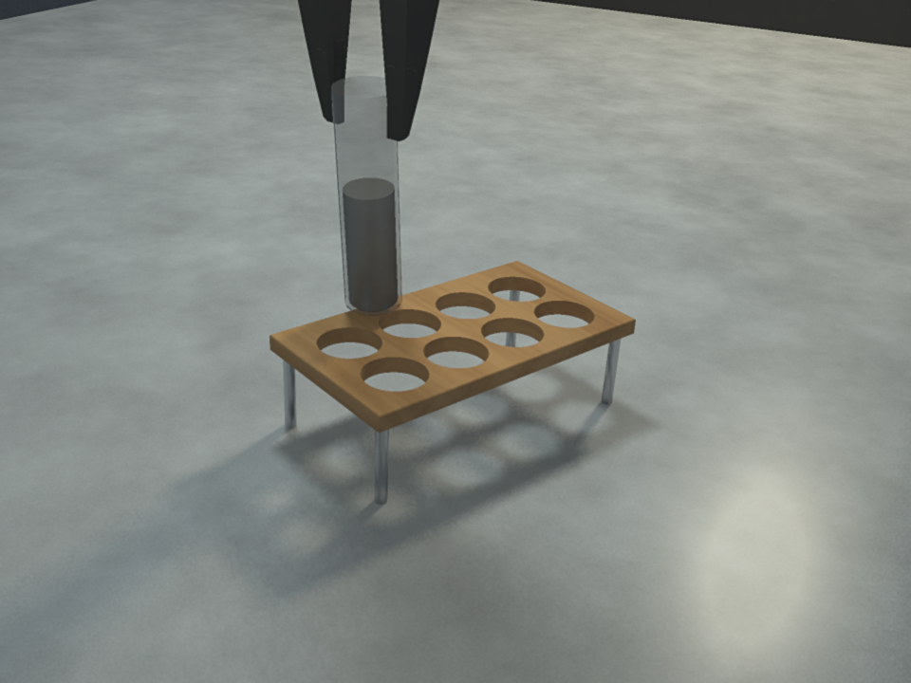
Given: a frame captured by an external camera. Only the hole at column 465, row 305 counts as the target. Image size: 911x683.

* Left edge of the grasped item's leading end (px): (347, 302)
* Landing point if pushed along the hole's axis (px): (373, 309)
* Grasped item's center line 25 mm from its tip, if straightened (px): (374, 248)
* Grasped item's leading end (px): (373, 302)
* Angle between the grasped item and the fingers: 6°
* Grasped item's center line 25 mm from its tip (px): (371, 250)
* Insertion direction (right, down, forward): [-0.05, 0.88, 0.47]
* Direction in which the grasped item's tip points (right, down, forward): [-0.01, 0.84, 0.55]
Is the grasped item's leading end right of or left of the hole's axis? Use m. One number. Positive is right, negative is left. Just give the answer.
-0.0400
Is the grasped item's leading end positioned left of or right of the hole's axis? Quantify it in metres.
0.0400 m left
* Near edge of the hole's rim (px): (466, 318)
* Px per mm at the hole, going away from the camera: 1.0
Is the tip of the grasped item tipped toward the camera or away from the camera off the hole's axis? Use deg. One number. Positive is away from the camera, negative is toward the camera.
5
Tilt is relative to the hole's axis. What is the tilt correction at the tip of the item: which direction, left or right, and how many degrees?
Left, 3°
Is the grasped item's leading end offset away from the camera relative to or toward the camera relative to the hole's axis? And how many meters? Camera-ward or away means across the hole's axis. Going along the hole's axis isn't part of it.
0.0072 m toward
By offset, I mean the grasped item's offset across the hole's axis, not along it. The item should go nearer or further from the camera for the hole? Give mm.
Further, 7.2 mm.
